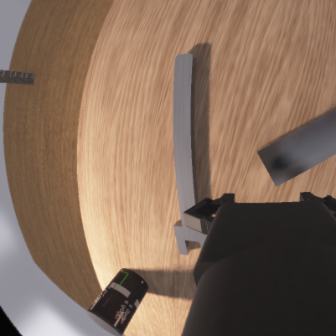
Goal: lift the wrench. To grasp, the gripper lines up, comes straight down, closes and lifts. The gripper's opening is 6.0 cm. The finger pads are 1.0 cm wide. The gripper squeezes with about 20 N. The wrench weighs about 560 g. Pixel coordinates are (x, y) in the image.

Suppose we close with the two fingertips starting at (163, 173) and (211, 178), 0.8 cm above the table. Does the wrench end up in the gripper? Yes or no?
Yes
